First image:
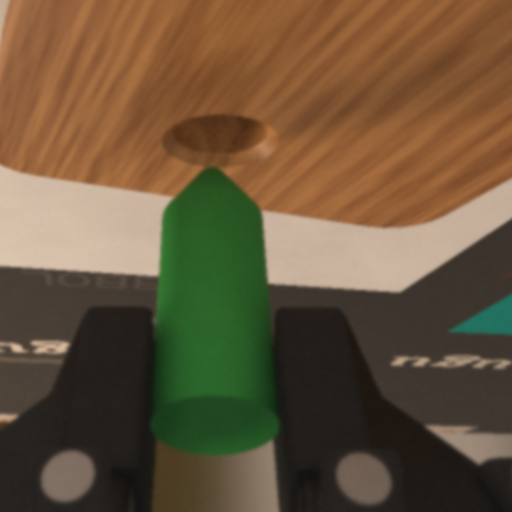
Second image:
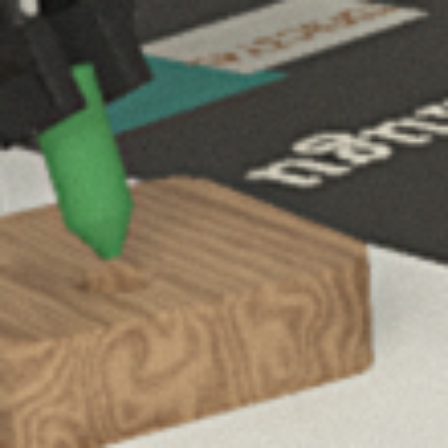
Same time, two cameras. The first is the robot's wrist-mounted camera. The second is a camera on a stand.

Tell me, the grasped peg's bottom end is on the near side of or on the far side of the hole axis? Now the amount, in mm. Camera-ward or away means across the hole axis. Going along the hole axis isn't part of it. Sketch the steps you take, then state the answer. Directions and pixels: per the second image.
The second image: tip at x=112, y=257, hole at x=113, y=279
The first image: tip at x=211, y=174, hole at x=220, y=142
Let g be the gap along the axis, d the offset away from the second image's camera, and s the offset to the right in the second image
s ≈ 0.0 mm
In the second image it looks 4.0 mm out along the axis: 0.95 g + 0.31 d = 4.0
In the first image it looks -1.3 mm across the axis (right is positive): 0.81 d + 0.59 s = -1.3
Solving: g = 4.7 mm, d = -1.6 mm
Answer: Near side, 1.6 mm
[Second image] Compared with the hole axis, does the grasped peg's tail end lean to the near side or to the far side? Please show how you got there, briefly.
If it were straight, the grasped peg would be seen about 72° from end-on
It's seen about 83° from end-on
Its tail end leans 83 - 72 = 11° to the far side, so its tip points to the near side
Answer: Far side
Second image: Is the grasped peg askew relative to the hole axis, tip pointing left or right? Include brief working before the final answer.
Tip at x=112, y=257
20 mm back along its center line: x=81, y=155
If it were straight, that would be at x=106, y=154
The difference has a component of 25.6 px left
At about 5.28 px/mm, that's 25.6 / 5.28 = 4.8 mm
Its tail end leans asin(4.8 / 20) = 14° that way, so its tip points right
Answer: Right
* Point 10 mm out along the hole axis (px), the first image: x=220, y=206
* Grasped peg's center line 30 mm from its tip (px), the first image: x=214, y=372
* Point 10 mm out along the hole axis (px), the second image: x=110, y=228
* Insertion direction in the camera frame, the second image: [0.06, 0.99, 0.12]
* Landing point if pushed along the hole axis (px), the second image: x=113, y=281
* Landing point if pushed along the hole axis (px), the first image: x=211, y=145
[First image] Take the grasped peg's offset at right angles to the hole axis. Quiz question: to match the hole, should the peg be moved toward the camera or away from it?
Toward it
